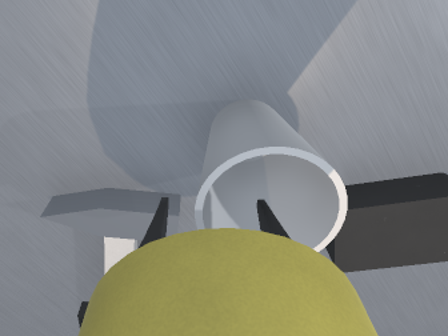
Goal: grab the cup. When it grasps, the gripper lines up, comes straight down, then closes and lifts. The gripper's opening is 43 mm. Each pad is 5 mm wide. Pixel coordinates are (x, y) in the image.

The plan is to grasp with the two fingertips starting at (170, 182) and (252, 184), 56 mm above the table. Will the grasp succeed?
Yes
